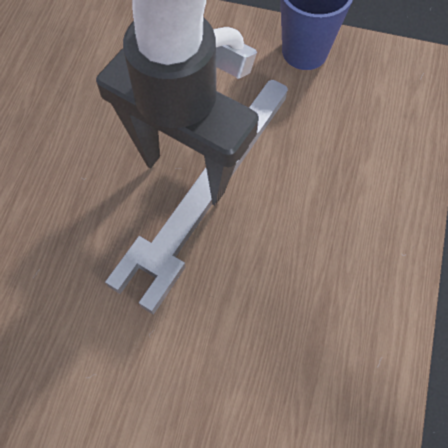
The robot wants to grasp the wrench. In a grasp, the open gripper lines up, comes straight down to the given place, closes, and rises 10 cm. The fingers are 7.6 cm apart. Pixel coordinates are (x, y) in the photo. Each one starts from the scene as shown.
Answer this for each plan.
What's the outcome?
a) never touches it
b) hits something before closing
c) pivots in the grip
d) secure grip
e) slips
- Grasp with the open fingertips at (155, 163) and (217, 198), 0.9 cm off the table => d
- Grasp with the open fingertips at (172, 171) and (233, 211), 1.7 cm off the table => a
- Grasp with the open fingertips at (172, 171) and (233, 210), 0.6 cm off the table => d
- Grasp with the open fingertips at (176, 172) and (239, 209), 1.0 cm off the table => d
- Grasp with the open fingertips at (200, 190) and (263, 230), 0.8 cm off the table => b
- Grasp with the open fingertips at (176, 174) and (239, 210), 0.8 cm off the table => d
